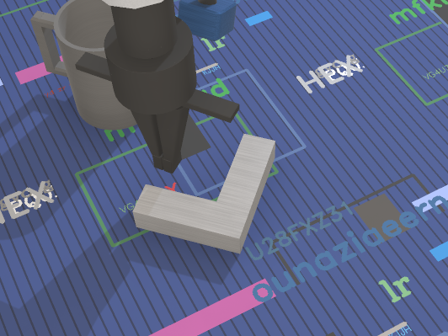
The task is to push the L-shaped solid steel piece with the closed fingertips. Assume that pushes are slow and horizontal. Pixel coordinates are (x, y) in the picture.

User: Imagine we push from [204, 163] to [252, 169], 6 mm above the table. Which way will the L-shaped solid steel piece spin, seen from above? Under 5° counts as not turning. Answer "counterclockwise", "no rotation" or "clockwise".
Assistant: clockwise
